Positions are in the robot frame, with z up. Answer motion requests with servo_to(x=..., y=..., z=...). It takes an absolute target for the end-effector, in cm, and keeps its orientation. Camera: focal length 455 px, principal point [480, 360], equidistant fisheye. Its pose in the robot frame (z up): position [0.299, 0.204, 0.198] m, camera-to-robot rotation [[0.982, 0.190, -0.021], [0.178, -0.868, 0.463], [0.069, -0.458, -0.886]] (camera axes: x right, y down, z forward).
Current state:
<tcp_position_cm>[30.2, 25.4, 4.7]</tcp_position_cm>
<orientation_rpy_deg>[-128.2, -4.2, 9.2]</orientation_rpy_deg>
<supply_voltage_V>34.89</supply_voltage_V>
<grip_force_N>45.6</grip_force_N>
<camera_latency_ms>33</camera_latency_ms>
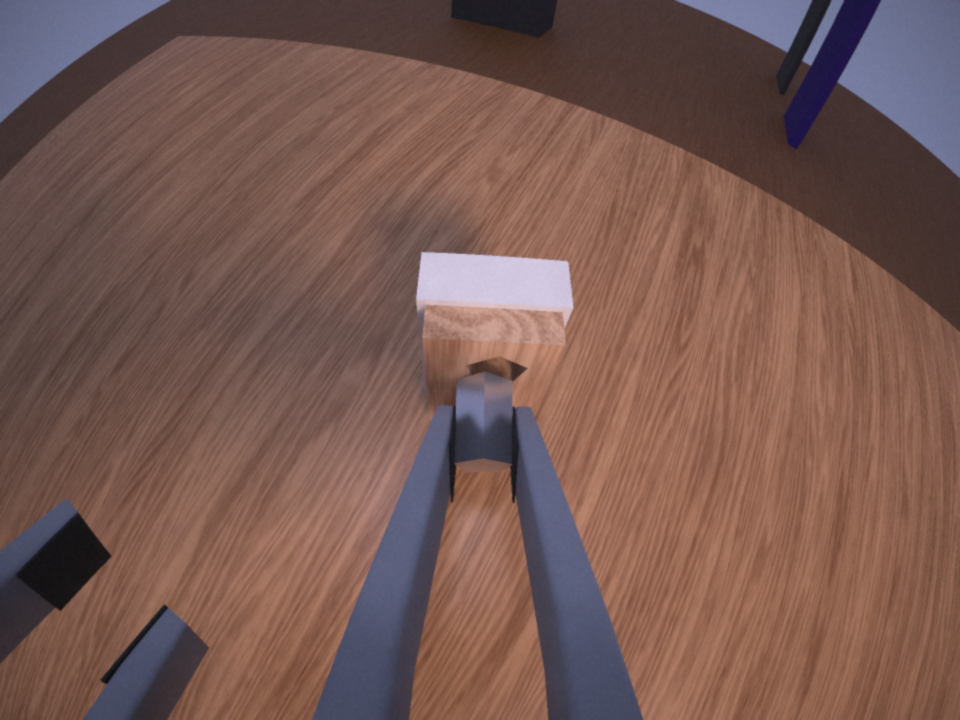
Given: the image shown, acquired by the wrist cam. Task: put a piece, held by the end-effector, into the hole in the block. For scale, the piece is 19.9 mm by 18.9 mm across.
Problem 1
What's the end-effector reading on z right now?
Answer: 4.7

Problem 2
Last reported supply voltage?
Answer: 34.89 V

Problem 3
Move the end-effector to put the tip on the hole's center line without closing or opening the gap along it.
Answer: servo_to(x=30.5, y=25.5, z=5.5)
